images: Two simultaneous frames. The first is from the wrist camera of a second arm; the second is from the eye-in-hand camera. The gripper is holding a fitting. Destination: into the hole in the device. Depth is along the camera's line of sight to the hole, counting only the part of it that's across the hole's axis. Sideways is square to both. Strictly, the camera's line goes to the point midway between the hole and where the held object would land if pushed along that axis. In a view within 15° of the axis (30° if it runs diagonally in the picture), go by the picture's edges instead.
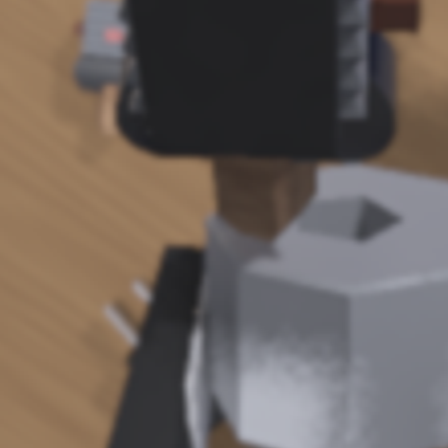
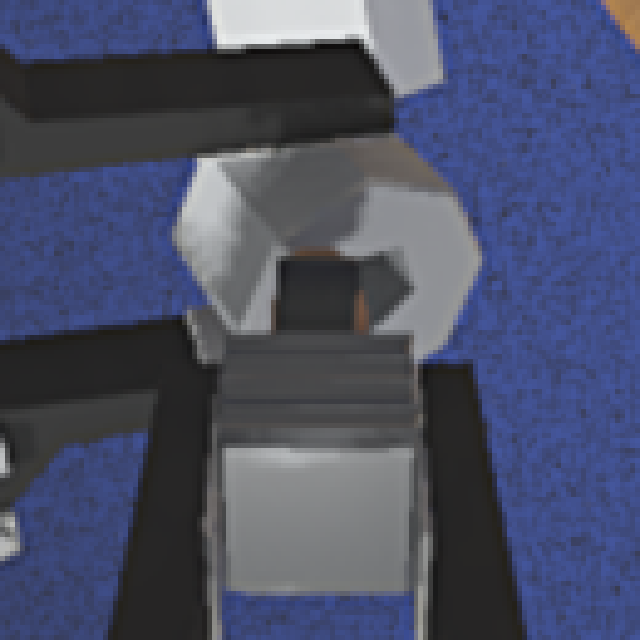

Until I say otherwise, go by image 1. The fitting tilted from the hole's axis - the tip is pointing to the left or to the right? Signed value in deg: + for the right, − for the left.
+1.5
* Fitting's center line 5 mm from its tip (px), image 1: x=263, y=188

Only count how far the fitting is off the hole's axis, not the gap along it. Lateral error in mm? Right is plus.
-8.6 mm

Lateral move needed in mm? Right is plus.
8.6 mm
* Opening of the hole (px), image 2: x=371, y=290

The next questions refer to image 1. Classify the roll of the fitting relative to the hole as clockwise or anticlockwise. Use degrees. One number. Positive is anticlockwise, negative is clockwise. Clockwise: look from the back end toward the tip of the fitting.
-0.1
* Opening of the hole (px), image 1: x=346, y=217
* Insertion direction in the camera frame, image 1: [-0.03, 0.96, 0.27]
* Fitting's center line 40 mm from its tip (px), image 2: x=317, y=514
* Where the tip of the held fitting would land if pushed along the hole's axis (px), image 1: x=264, y=250
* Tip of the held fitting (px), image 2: x=318, y=267
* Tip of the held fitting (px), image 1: x=265, y=219
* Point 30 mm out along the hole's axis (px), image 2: x=504, y=439

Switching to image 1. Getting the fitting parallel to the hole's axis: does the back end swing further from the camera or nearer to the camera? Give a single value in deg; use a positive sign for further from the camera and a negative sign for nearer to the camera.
+26.2

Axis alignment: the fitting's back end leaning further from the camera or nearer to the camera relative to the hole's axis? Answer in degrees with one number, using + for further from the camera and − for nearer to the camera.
-26.2
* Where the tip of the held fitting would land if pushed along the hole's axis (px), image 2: x=304, y=251
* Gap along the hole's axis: 0.35 cm

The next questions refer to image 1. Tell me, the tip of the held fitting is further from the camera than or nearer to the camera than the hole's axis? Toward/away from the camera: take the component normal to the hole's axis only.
Nearer

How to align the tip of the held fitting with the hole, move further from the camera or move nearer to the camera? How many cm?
Further, 0.84 cm

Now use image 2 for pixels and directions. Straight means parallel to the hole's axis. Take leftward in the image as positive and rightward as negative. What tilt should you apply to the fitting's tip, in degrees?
21.6°
